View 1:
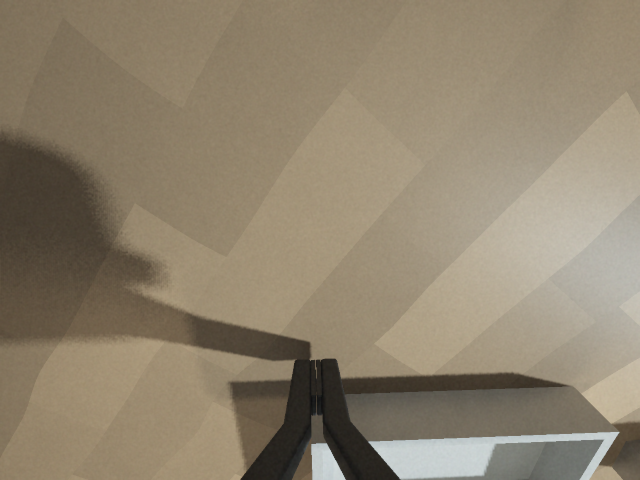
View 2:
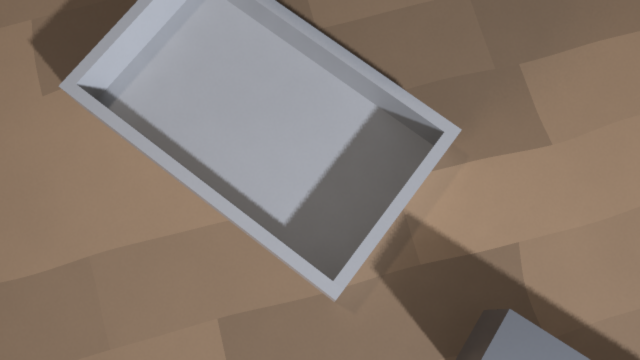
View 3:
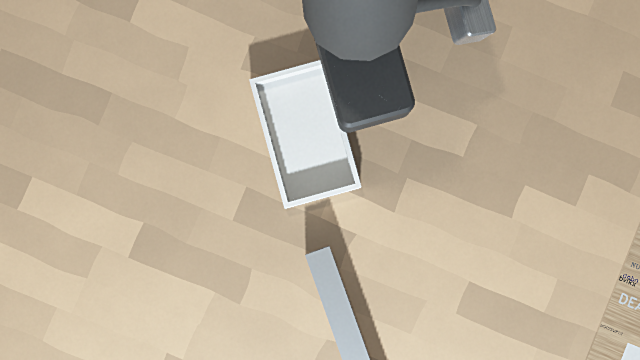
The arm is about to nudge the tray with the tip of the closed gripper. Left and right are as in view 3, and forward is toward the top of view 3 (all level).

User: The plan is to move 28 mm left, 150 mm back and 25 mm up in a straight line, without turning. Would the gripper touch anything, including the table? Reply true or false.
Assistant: true
